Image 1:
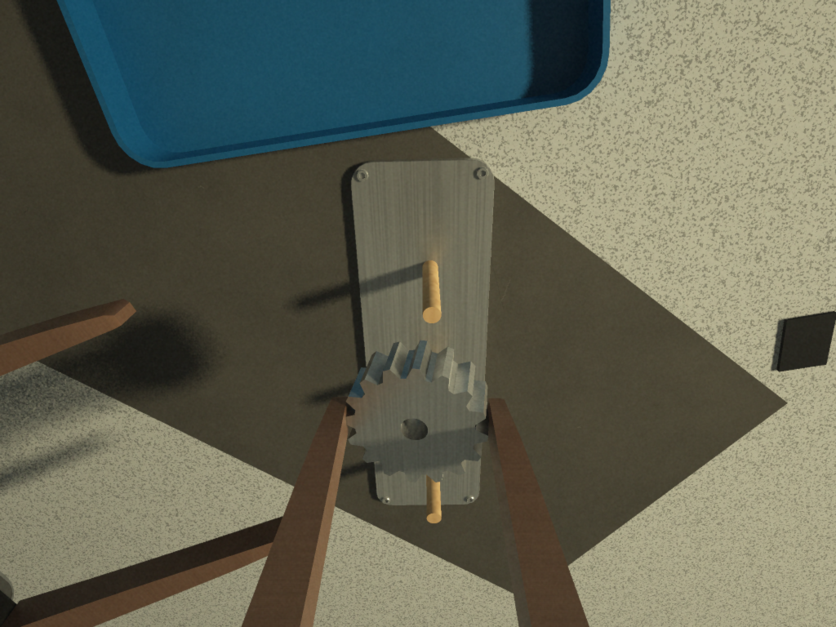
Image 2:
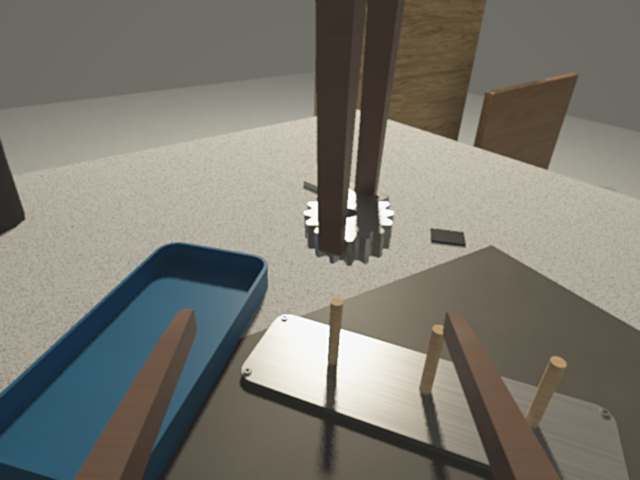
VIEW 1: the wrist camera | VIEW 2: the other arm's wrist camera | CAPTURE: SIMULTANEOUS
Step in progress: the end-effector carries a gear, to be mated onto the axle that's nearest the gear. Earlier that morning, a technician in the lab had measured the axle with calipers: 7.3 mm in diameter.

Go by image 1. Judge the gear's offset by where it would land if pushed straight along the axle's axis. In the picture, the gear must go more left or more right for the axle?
More right
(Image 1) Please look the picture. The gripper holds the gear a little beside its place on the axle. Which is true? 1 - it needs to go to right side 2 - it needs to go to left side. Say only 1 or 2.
1
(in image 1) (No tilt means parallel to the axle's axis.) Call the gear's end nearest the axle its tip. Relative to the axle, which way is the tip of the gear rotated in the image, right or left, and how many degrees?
Right, 9 degrees
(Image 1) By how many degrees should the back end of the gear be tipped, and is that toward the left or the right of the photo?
9°, toward the right.
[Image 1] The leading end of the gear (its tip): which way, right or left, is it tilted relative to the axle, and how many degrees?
Right, 9°
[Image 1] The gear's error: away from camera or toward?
Away from the camera.
